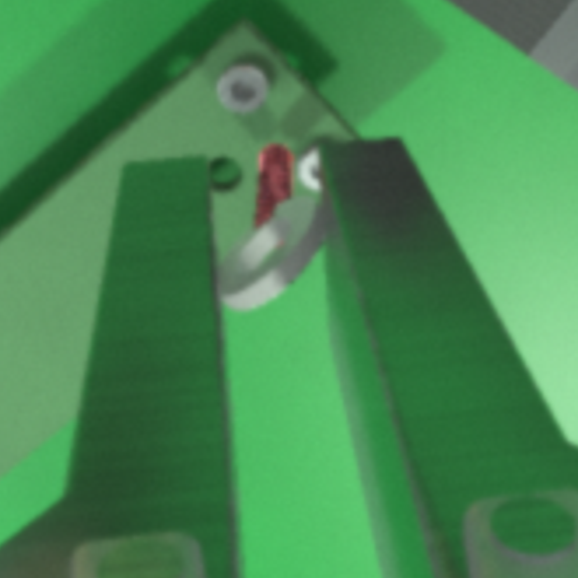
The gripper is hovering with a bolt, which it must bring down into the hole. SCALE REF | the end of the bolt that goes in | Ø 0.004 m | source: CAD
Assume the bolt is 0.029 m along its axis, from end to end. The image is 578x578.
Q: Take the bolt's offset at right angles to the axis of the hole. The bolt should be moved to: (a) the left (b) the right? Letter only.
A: a
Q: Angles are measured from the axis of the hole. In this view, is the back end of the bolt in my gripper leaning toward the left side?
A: Yes
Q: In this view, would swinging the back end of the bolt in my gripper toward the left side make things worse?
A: Yes
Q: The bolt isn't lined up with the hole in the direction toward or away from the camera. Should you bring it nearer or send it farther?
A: Farther
